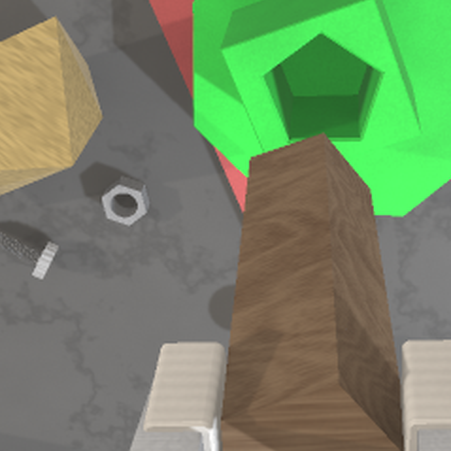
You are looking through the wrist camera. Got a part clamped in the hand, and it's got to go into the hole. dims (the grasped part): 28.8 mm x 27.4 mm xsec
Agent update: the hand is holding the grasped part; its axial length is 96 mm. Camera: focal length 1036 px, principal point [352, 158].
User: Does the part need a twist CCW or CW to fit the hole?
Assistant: It needs a 19° twist CCW.

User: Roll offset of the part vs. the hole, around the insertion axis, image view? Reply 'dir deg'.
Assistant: cw 19

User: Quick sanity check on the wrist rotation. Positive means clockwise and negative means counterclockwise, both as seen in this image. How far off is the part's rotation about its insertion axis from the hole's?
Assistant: 19°

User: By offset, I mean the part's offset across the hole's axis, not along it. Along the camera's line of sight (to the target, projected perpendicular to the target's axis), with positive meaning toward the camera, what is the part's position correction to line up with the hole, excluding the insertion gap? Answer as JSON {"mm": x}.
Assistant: {"mm": 13.1}

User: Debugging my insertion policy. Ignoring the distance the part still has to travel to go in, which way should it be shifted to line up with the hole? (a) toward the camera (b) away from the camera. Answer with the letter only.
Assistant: a

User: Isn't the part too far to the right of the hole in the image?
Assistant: No

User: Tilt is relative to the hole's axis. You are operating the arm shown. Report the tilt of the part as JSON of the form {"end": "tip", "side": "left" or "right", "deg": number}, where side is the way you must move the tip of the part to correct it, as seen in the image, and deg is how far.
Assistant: {"end": "tip", "side": "right", "deg": 2}
